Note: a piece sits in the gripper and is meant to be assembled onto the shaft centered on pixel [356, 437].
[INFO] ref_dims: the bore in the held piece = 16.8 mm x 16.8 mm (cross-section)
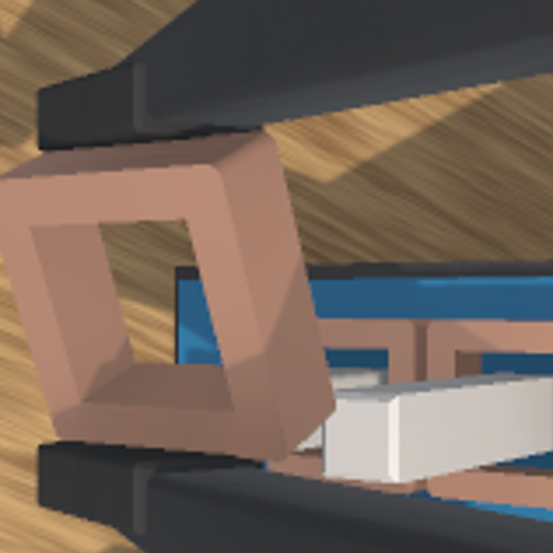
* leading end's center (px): [186, 278]
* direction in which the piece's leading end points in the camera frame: [0.57, -0.39, 0.72]
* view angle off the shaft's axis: 31°
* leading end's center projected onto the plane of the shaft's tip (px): [410, 282]

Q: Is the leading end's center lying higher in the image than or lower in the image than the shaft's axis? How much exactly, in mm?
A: higher, 16.9 mm

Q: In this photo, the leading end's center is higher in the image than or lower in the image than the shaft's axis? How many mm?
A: higher, 16.9 mm

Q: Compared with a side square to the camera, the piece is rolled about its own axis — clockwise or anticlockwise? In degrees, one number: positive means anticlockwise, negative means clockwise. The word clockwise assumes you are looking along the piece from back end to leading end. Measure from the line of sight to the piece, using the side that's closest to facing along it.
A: -27

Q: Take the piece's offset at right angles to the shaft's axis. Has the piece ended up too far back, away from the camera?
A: No

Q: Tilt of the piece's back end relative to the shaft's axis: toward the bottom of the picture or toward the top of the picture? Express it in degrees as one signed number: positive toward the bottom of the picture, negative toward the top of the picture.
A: 23

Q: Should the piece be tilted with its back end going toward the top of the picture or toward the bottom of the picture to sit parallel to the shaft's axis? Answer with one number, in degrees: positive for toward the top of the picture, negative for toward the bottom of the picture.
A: 23
